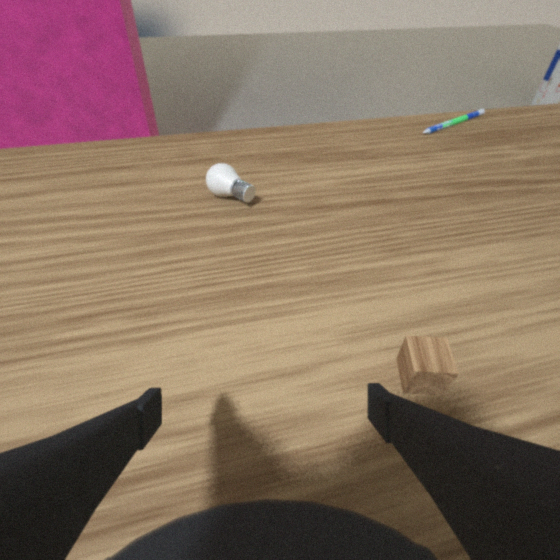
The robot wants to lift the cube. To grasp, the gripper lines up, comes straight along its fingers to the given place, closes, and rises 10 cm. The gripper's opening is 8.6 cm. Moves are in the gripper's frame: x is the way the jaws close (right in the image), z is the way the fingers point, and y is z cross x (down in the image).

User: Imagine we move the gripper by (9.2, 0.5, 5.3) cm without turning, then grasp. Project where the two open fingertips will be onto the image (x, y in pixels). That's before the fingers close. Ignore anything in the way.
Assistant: (351, 380) and (500, 377)

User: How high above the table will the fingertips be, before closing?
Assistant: 1.1 cm

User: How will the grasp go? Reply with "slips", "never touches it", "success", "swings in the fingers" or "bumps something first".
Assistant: success

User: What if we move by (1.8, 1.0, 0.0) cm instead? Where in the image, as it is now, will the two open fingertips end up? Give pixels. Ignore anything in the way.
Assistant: (205, 428) and (408, 423)

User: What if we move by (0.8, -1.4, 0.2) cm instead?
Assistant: (181, 369) and (382, 365)

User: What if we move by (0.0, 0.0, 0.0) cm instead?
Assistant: (162, 405) and (367, 401)

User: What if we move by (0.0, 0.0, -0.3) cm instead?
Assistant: (160, 408) and (369, 403)

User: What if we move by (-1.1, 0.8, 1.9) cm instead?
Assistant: (149, 410) and (333, 405)

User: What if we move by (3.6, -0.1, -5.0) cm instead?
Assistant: (241, 456) and (533, 448)

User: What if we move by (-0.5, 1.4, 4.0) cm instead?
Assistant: (173, 406) and (337, 403)

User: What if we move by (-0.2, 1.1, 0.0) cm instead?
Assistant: (157, 432) and (362, 427)
